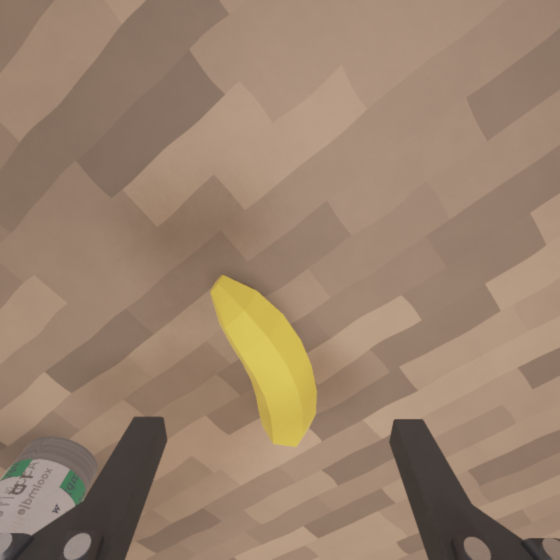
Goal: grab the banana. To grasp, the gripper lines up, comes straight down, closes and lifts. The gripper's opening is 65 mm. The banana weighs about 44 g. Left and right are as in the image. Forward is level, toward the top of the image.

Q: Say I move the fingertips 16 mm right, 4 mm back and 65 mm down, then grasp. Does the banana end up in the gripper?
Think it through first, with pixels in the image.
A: Open fingertips: (244, 323) and (384, 324)
Their height above the table: 8 mm
Way in: a finger hits the banana at (239, 353).
Answer: No
